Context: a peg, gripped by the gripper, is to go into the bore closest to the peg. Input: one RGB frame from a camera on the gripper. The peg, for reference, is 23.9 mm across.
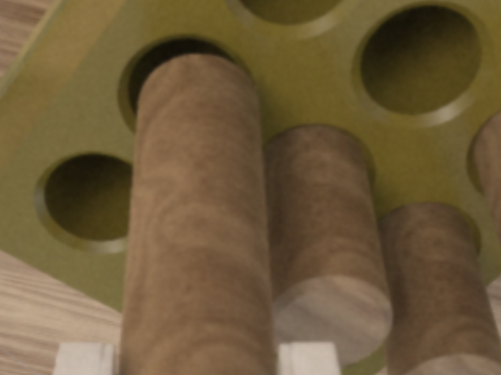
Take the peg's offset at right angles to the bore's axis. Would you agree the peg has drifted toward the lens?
Yes
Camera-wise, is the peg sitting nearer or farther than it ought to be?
nearer
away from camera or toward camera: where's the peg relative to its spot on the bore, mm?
toward camera, 1.0 mm
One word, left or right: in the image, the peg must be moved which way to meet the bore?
left
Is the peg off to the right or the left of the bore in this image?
The right
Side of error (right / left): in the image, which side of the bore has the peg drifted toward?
Right
